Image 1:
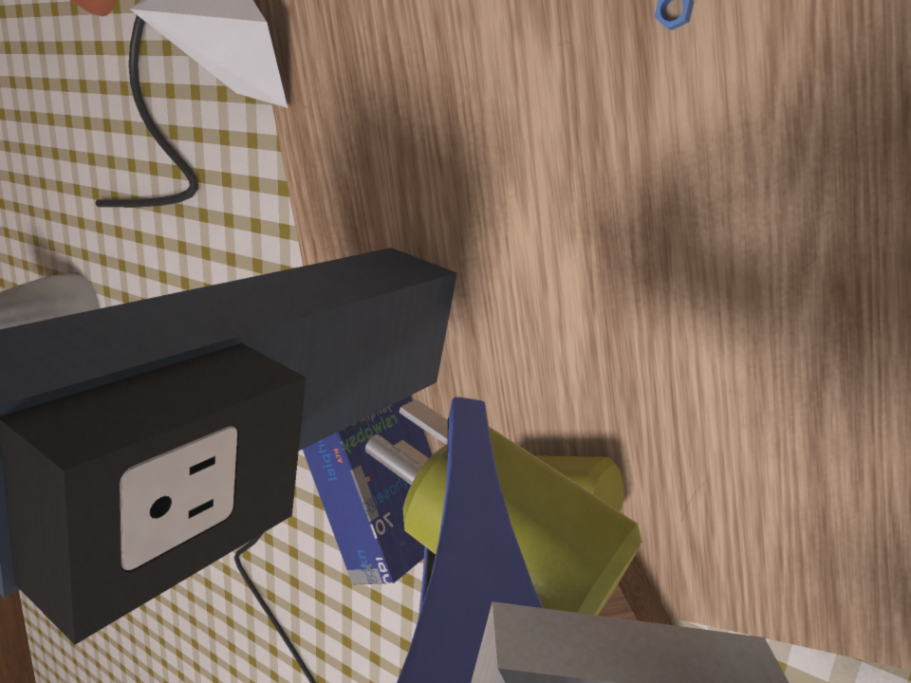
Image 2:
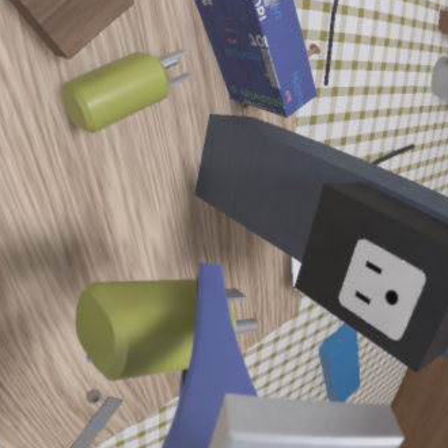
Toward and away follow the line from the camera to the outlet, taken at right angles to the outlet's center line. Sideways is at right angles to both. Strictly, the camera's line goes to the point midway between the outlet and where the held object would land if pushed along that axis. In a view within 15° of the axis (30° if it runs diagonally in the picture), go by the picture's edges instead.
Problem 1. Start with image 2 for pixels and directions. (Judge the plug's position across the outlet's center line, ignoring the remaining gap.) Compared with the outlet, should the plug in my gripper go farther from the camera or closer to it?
It should go closer to the camera.
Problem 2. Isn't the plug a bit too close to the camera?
No
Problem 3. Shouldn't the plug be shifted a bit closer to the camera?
Yes
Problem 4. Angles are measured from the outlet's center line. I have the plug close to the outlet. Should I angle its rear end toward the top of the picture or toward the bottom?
Bottom
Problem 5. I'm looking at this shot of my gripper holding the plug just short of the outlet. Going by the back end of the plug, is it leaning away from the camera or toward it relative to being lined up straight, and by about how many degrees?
Toward the camera, 5°
